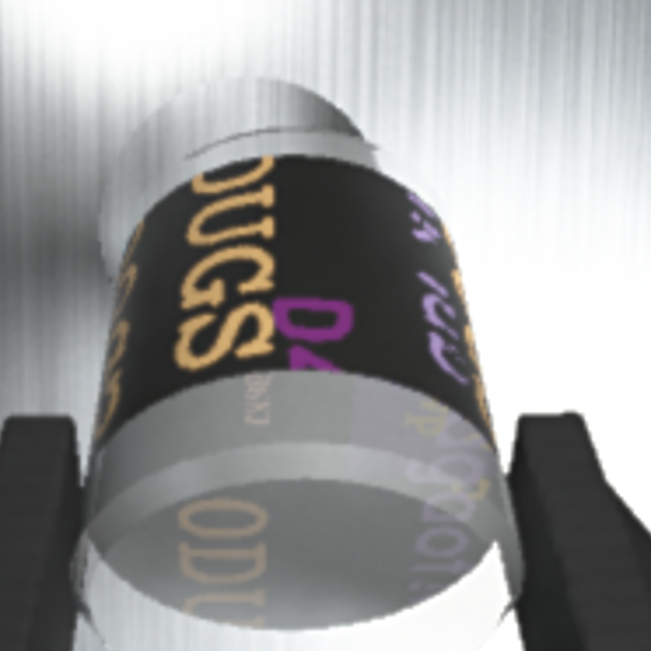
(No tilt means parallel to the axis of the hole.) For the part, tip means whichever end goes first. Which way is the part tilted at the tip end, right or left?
Right

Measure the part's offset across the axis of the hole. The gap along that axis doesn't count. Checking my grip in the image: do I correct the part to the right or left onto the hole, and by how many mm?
Left, 2 mm

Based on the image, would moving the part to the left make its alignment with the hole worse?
No

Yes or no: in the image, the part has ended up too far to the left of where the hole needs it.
No

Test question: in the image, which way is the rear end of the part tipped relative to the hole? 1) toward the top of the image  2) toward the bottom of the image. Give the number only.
2

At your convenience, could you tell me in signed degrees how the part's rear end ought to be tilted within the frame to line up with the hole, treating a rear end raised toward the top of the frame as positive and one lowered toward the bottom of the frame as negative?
+29°

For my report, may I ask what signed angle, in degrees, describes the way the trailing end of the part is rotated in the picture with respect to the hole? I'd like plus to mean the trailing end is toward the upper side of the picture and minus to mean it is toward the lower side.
-29°
